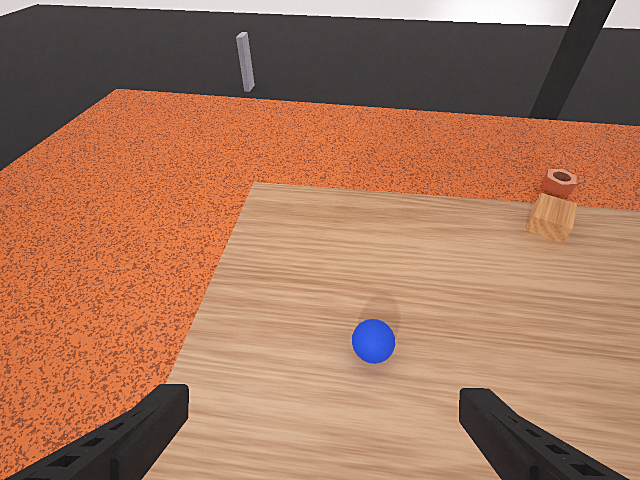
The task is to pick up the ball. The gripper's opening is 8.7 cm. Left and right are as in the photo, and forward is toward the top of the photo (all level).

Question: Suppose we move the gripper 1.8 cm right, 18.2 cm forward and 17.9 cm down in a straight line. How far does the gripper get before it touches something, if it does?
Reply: About 21.4 cm
